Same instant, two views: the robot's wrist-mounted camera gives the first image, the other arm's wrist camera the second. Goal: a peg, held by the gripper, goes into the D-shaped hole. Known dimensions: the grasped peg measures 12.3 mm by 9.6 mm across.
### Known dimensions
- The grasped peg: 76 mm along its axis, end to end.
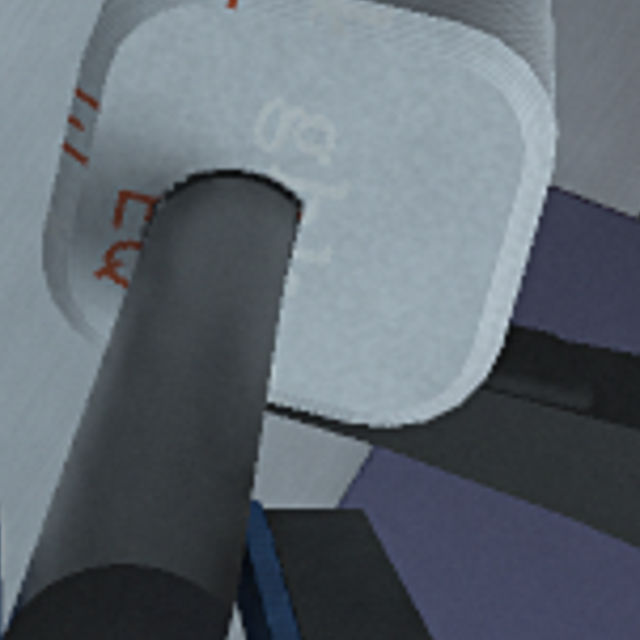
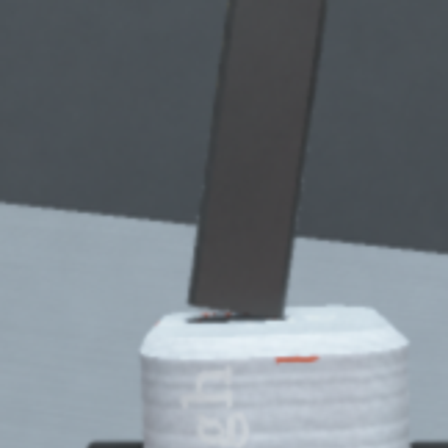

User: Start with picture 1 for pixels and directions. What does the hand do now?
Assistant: Swing the peg's back end 10° to the far side, pivoting on its tip. Then guide it straight in.
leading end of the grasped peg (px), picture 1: [230, 263]
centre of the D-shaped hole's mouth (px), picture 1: [232, 254]
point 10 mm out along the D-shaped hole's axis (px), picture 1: [219, 315]
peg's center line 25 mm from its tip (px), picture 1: [206, 366]
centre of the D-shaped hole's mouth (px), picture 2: [237, 318]
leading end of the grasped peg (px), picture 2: [235, 309]
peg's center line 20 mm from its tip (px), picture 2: [257, 150]
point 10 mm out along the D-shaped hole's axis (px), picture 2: [234, 238]
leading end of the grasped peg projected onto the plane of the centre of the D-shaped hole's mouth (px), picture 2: [235, 318]
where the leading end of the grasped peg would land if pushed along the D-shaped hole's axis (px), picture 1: [231, 256]
